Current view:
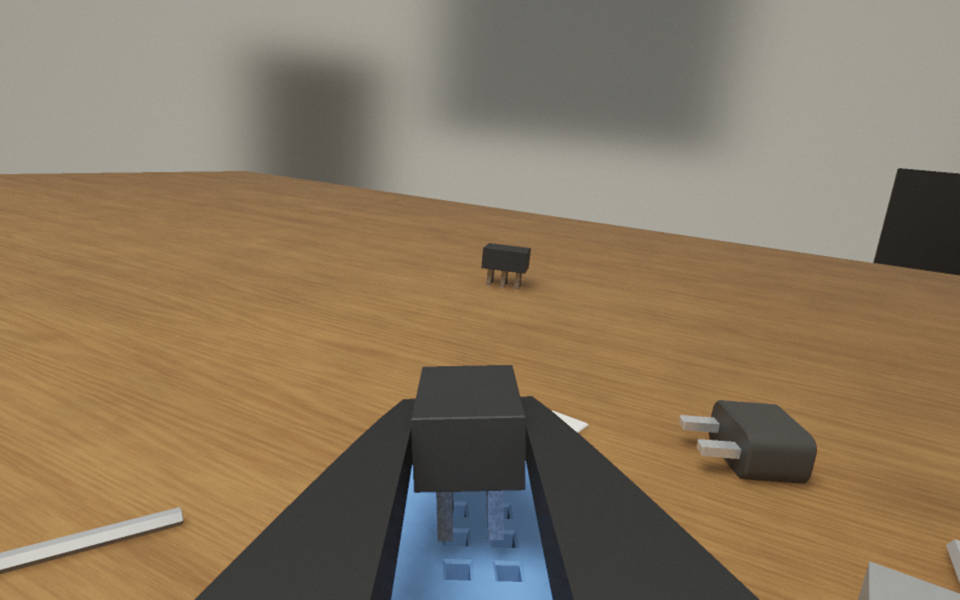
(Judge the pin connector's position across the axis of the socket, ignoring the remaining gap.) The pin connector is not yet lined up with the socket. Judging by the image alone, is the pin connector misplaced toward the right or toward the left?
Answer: Toward the left

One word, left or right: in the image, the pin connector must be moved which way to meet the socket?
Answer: right

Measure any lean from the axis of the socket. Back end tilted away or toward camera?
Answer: away

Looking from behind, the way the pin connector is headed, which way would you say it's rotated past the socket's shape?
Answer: Clockwise.

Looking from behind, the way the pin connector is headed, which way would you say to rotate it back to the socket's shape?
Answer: Counterclockwise.

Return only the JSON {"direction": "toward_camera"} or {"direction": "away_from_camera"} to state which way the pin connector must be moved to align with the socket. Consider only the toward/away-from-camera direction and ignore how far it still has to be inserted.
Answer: {"direction": "toward_camera"}

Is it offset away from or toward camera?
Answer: Away

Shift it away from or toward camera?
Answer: Toward

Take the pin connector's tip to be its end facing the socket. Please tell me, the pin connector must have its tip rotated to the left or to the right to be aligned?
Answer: To the left.

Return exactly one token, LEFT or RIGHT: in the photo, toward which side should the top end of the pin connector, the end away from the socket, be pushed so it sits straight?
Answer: RIGHT

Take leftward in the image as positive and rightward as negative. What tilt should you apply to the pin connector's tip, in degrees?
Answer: 6°
